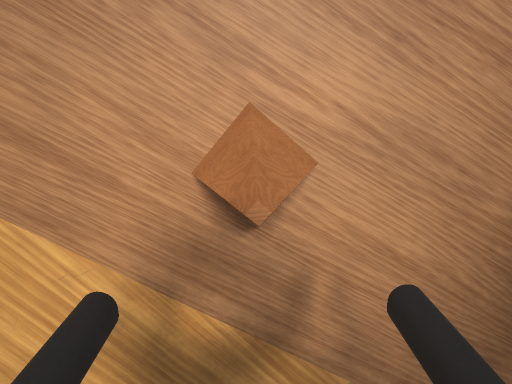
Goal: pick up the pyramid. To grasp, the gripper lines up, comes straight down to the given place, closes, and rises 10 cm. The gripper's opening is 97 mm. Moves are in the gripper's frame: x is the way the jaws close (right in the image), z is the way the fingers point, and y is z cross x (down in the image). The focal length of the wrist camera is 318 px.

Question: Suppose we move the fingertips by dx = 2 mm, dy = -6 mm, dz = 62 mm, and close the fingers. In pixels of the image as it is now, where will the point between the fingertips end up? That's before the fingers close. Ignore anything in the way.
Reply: (255, 225)

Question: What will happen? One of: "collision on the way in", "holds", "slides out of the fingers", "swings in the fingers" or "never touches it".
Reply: slides out of the fingers
